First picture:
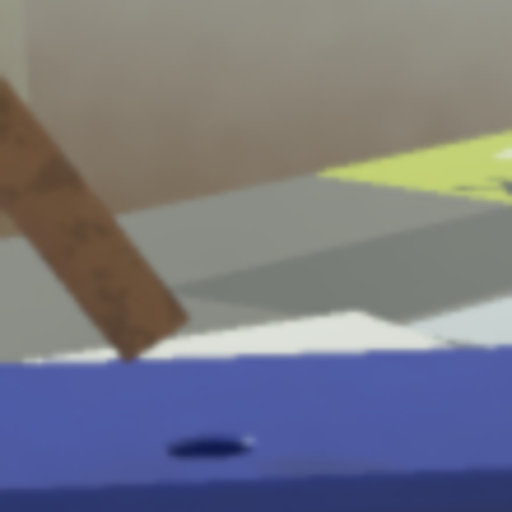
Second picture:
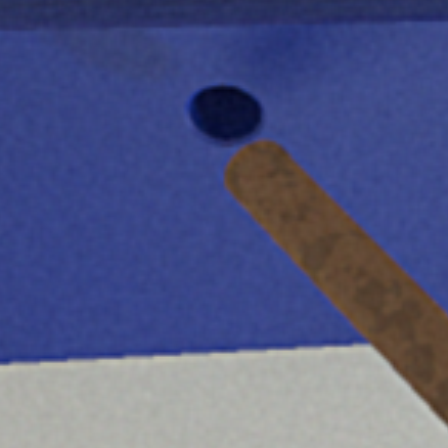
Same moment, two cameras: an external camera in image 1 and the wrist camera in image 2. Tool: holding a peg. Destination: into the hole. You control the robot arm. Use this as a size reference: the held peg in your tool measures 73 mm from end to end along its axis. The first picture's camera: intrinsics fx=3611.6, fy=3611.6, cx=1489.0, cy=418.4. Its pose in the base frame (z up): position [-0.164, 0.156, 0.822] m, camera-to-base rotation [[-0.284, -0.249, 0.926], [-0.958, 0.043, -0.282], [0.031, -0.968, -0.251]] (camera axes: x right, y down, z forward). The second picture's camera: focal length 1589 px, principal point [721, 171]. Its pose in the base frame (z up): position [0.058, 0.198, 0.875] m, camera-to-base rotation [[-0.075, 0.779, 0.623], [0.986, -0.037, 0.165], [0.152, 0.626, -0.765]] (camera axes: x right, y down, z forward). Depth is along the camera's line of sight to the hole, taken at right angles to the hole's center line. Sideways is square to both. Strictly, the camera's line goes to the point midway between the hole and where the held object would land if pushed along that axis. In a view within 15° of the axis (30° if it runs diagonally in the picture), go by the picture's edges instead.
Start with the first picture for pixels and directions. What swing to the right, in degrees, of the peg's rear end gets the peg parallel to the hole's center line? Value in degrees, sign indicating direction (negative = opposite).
33
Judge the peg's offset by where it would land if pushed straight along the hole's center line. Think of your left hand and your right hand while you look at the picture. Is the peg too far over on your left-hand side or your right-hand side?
It's too far over on the left-hand side.
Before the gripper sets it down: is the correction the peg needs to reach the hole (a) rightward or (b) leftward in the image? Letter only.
a
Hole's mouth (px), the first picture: [211, 446]
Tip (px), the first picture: [157, 339]
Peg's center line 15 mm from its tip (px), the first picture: [46, 198]
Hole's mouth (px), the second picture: [224, 115]
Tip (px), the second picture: [254, 168]
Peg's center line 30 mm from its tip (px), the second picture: [423, 344]
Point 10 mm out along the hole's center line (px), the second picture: [216, 176]
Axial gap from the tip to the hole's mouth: 10 mm
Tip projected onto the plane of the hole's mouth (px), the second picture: [262, 108]
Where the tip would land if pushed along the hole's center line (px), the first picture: [164, 451]
